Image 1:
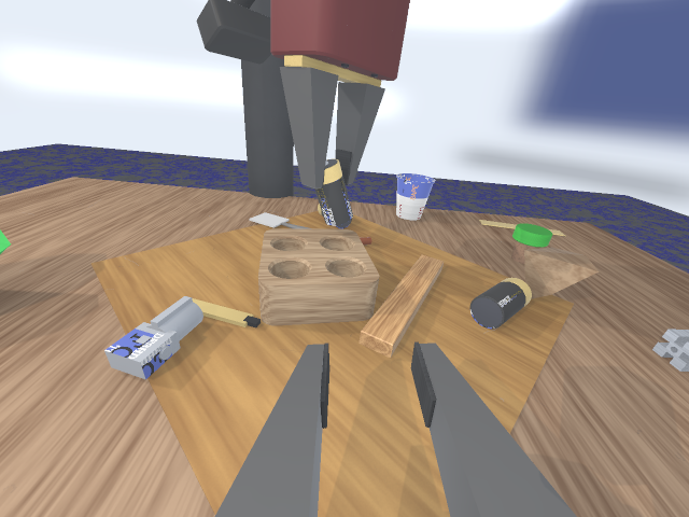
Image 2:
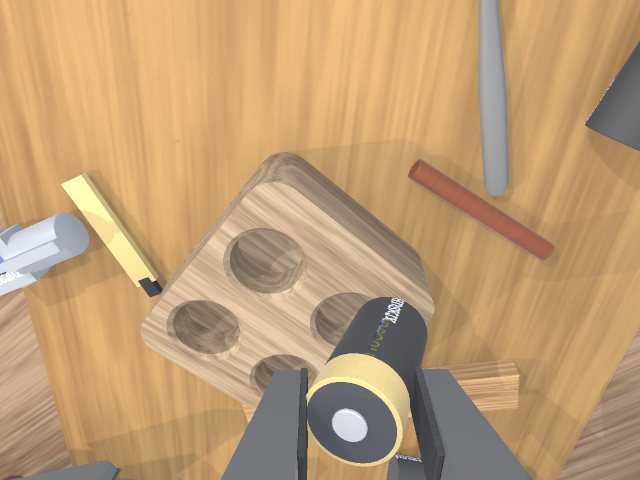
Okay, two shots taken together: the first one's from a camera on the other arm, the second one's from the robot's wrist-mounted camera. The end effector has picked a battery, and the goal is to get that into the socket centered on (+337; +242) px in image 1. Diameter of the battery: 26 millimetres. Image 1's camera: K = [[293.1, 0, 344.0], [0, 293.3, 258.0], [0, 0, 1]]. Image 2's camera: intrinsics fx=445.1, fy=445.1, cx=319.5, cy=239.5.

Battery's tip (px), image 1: [339, 218]
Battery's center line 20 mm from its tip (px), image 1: [333, 198]
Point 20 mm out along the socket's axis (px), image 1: [339, 221]
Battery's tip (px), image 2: [389, 330]
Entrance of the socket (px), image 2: [349, 325]
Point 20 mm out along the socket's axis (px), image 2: [350, 361]
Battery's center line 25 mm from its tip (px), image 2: [373, 369]
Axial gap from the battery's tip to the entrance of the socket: 16 mm
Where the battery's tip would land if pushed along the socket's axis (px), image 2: [386, 303]
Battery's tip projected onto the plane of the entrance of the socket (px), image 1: [337, 234]
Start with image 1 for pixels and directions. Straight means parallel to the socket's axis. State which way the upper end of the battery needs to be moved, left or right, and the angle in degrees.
Right, 19 degrees
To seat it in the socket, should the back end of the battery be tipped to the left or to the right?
right
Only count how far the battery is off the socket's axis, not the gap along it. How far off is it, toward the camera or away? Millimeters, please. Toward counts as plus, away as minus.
-18 mm
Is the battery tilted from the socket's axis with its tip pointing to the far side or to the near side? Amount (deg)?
7° to the far side
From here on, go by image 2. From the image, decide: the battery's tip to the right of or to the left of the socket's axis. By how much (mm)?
15 mm right
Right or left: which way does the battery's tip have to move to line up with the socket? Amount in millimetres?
15 mm left
